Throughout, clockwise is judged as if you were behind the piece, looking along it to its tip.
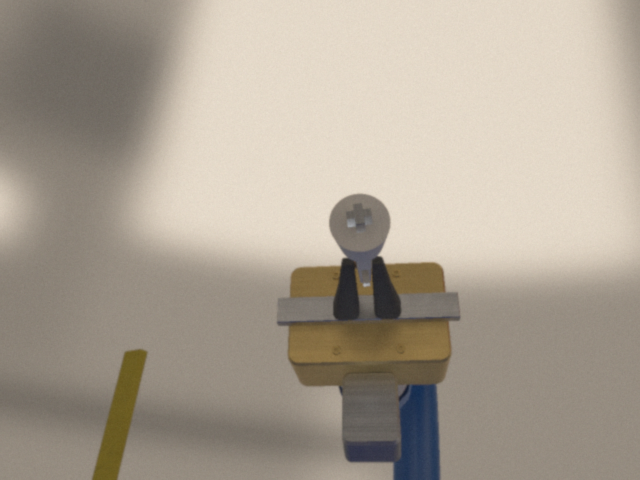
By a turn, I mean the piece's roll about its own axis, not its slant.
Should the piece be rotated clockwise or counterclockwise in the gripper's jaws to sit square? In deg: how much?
Counterclockwise, 6 degrees
